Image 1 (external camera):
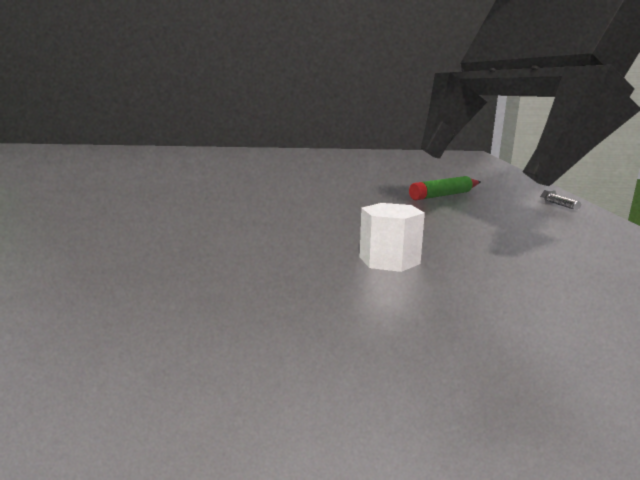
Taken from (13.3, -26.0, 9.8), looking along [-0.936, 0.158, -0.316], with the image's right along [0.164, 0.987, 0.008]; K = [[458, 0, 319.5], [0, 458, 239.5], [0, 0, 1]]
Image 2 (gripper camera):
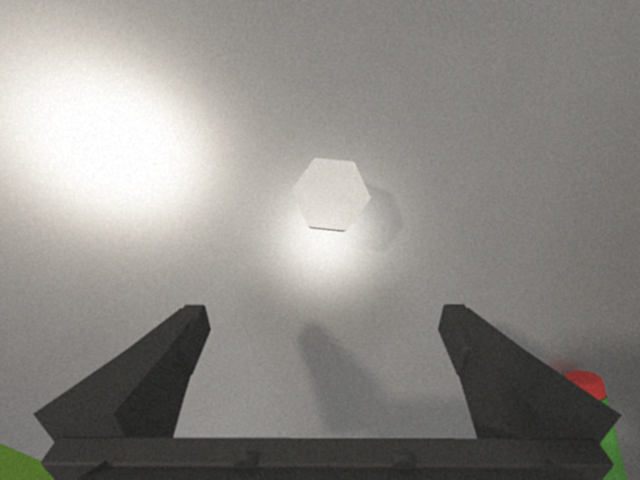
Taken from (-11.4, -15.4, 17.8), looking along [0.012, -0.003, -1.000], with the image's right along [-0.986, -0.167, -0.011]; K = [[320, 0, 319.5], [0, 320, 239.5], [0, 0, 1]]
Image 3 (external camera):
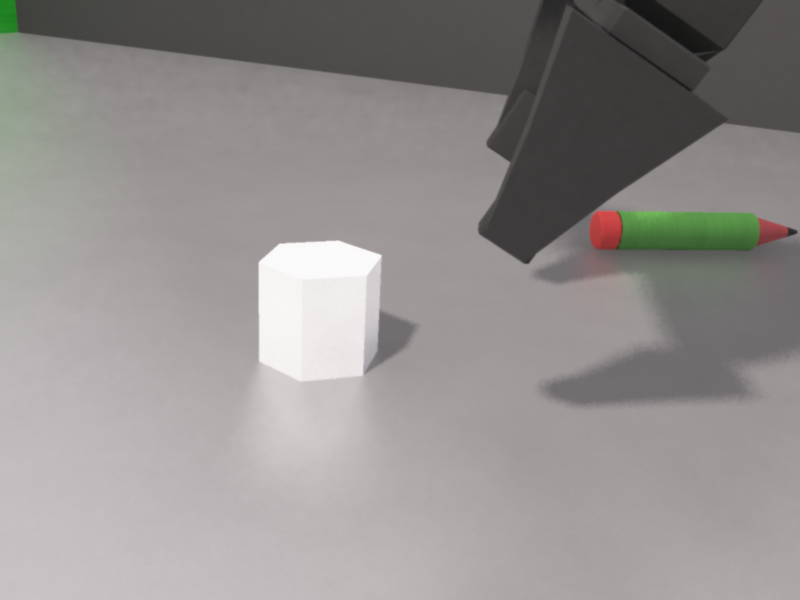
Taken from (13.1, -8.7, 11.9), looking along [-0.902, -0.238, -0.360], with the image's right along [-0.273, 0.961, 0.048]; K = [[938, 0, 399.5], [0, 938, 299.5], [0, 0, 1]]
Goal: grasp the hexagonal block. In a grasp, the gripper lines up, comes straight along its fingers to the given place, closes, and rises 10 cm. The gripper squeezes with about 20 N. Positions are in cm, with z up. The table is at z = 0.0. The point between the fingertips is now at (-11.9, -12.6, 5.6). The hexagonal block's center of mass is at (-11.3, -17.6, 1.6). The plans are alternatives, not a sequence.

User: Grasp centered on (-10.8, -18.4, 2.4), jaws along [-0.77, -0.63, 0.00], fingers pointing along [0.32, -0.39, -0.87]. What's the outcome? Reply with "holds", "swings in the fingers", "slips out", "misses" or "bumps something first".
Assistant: holds

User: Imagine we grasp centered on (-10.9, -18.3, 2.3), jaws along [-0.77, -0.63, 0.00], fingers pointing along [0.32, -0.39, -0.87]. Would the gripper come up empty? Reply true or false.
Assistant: false

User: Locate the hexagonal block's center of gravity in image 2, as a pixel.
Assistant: (330, 198)

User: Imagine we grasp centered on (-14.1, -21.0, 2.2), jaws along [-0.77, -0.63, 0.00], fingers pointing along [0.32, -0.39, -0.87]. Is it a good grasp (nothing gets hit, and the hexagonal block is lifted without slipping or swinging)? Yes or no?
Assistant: No

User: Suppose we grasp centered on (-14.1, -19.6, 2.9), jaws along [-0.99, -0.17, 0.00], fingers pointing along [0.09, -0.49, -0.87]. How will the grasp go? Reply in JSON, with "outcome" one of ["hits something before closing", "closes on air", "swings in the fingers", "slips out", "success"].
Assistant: {"outcome": "hits something before closing"}

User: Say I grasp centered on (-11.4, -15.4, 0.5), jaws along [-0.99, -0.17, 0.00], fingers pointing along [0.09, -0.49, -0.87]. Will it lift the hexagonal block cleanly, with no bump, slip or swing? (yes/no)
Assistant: no
